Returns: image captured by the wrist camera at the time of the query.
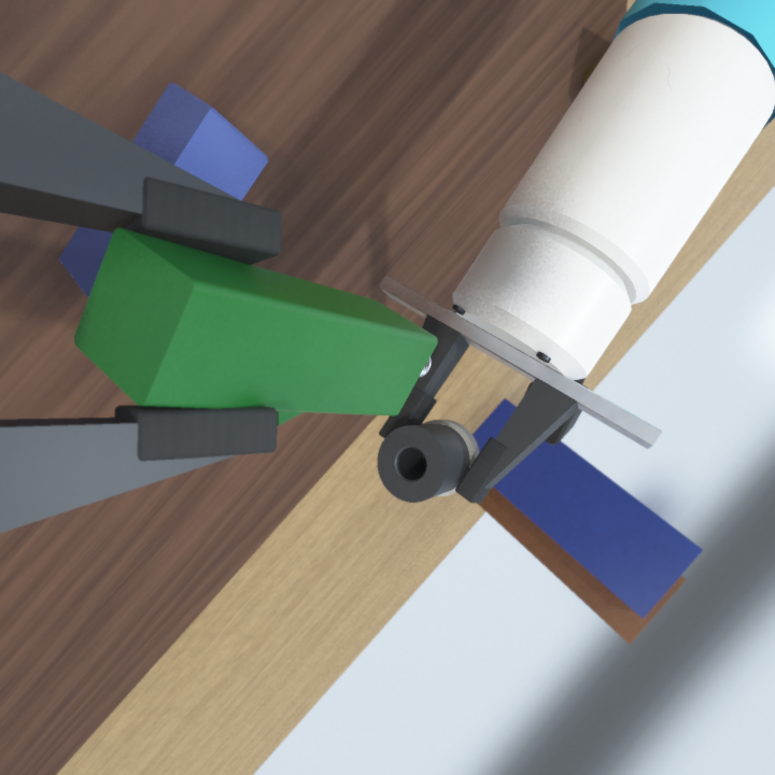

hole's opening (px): (410, 464)
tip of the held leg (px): (417, 362)
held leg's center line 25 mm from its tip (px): (378, 356)
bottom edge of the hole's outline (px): (411, 480)
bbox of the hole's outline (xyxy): [396, 447, 425, 480]
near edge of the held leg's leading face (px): (431, 361)
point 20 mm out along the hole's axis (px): (382, 470)
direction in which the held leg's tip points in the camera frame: [0.47, 0.03, 0.88]
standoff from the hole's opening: 12.9 mm
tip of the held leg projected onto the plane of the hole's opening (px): (433, 365)

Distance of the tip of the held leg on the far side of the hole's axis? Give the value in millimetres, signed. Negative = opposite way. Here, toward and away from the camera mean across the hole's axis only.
-9.6

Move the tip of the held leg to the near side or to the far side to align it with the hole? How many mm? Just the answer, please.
9.6 mm to the far side

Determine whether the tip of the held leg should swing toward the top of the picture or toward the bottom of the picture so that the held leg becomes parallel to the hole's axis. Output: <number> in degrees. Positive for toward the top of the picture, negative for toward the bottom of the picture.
-0.4
